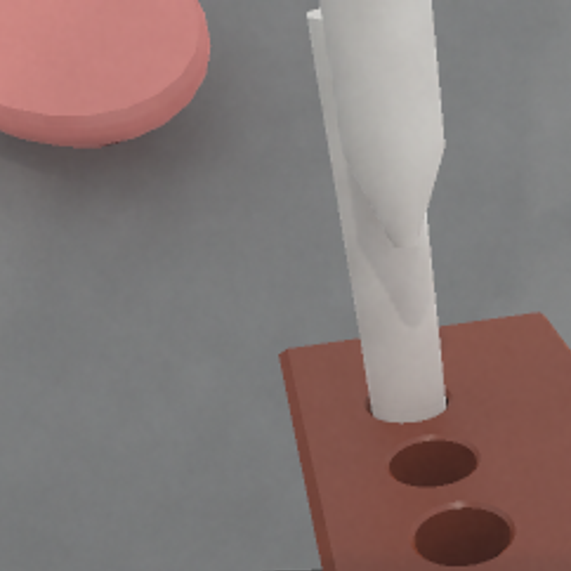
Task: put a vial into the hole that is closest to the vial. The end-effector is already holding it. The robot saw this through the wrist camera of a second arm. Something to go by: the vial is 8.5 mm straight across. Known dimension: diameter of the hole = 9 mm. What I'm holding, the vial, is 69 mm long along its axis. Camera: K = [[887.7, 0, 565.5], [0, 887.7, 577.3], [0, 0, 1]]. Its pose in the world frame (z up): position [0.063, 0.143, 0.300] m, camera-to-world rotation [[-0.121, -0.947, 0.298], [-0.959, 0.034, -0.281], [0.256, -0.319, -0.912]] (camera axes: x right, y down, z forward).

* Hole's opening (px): (432,459)
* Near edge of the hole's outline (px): (435,484)
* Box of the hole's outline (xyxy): [388, 436, 475, 484]
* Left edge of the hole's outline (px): (388,464)
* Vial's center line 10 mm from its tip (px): (389,116)
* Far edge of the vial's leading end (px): (404,242)
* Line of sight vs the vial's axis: 79°
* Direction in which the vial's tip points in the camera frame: [0.03, 0.85, 0.53]
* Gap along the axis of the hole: 22.3 mm
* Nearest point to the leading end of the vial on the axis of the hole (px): (406,244)
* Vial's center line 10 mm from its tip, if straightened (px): (389,119)
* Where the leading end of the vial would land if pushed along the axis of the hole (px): (431,460)

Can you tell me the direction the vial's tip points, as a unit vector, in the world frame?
[-0.65, -0.15, -0.75]

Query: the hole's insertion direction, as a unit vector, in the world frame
[-0.52, -0.16, -0.84]

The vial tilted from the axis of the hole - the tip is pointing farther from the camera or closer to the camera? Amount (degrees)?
9° closer

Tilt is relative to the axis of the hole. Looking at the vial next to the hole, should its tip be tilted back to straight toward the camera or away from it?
Its tip should be tilted back away from the camera.
